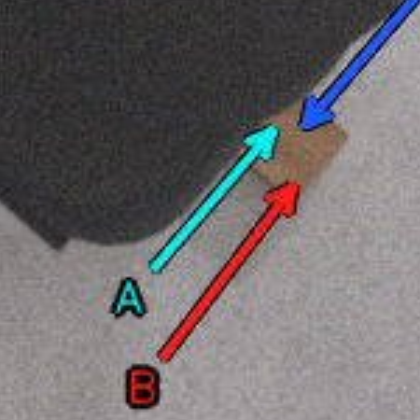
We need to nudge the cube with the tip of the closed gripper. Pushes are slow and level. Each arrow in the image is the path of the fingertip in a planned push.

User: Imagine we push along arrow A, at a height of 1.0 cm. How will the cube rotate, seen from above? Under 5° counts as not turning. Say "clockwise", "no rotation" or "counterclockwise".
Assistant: clockwise
